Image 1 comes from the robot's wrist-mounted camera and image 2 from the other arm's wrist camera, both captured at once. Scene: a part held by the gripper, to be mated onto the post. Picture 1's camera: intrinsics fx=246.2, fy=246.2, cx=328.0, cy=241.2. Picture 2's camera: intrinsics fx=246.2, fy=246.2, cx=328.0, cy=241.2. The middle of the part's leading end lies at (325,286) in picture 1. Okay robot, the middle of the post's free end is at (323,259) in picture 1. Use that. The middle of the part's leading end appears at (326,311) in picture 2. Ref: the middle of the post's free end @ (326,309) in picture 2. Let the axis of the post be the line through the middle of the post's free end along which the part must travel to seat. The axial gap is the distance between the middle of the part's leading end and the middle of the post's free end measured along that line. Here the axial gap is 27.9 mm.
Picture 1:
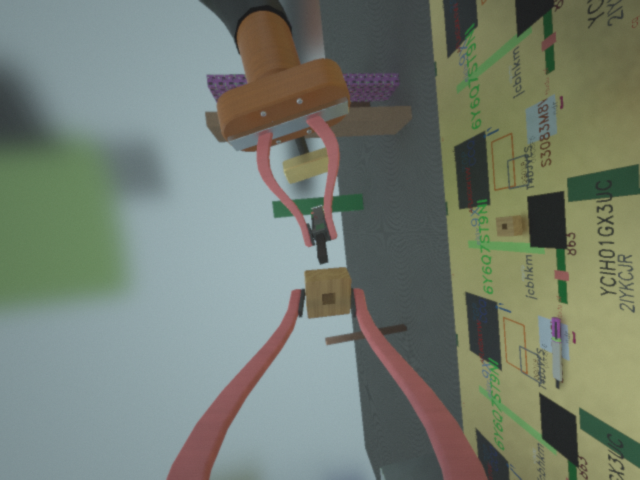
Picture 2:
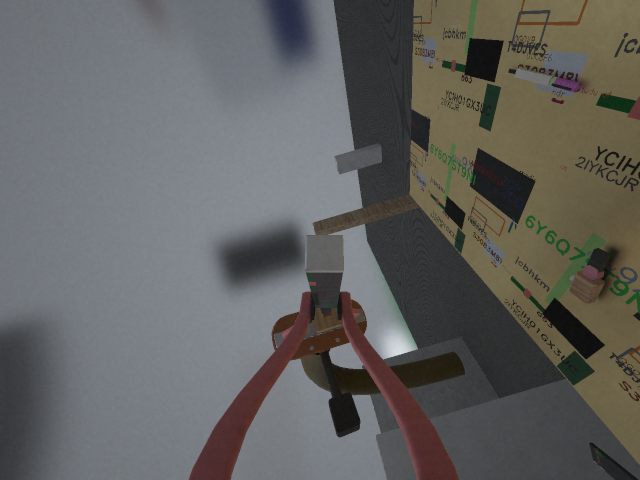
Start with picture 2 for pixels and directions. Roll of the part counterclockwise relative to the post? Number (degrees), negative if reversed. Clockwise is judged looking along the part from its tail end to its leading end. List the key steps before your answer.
Across its leading end, its midline runs from (311,316) to (340,307)
Matched to the post, that would run from (310,311) to (341,311)
So it's rolled about 16° clockwise
Answer: -16
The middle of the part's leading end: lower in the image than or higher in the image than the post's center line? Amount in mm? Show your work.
Leading end at (326,311), post at (326,309)
Gap along the axis ≈ 27.9 mm
Pushed straight on, it lands at (325,305)
Its miss has a component of 3.8 px up in the image
Scale that way ≈ 1.39 px/mm
Offset = 3.8 / 1.39 = 2.7 mm
Answer: 2.7 mm higher
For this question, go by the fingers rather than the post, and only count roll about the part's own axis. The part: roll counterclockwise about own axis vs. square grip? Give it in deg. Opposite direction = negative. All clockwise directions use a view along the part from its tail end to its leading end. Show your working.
Across its leading end, its midline runs from (311,316) to (340,307)
Square in the fingers, that would run from (311,316) to (340,307)
So it's rolled about 0°
Answer: 0
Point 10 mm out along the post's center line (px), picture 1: (323,267)
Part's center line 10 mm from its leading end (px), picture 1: (328,295)
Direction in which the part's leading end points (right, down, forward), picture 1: [-0.16, -0.40, 0.90]
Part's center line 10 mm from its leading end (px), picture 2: (327,313)
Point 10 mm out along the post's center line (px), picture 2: (326,311)
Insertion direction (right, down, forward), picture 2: [0.00, -0.43, -0.90]
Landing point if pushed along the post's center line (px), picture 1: (323,263)
